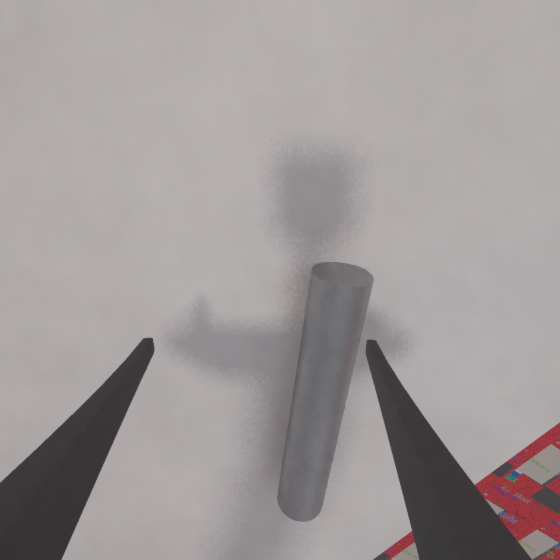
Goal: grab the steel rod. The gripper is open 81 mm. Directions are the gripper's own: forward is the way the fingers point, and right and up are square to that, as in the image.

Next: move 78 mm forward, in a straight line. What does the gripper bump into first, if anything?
The steel rod

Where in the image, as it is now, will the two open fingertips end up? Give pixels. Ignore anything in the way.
(197, 267) and (340, 268)

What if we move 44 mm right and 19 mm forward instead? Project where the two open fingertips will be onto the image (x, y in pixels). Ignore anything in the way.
(271, 320) and (463, 321)

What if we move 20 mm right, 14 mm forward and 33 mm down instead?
(217, 388) and (397, 390)

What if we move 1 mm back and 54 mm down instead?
(169, 449) and (355, 451)

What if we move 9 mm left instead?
(129, 344) and (340, 346)
